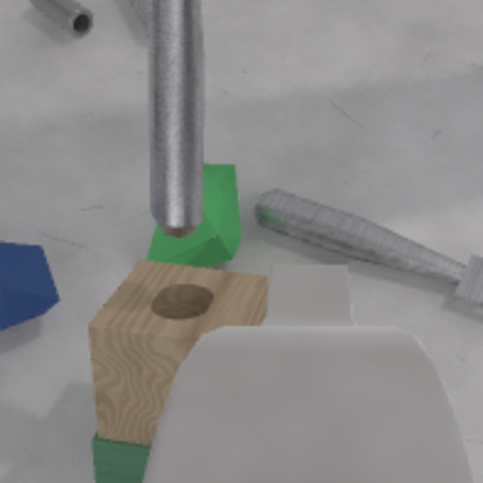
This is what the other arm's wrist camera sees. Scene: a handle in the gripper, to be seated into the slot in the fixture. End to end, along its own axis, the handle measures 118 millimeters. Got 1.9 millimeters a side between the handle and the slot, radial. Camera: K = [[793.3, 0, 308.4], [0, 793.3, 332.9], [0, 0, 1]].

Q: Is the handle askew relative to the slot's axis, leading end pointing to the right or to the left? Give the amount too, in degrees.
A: Left, 1 deg

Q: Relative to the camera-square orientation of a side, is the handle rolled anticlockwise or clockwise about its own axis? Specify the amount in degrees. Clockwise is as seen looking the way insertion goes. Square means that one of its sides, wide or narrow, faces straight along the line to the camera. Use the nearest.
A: Anticlockwise, 14 deg

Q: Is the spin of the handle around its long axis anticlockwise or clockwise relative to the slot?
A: Anticlockwise

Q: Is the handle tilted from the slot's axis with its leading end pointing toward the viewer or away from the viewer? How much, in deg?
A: Toward, 1 deg

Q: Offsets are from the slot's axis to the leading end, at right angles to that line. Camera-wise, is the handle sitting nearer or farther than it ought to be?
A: nearer

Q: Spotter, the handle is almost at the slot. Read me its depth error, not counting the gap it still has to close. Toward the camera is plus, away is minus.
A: +4 mm

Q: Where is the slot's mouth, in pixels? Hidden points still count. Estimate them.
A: (182,301)

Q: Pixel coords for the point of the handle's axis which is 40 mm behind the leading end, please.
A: (176,61)

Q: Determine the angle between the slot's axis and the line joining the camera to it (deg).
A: 61 deg

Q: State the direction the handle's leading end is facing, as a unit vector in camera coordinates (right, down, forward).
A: [-0.08, 0.87, 0.49]

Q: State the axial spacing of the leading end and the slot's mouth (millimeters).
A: 22 mm

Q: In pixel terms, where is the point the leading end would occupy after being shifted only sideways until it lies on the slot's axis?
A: (180,223)

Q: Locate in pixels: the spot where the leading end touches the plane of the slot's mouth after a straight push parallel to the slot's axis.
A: (178,308)
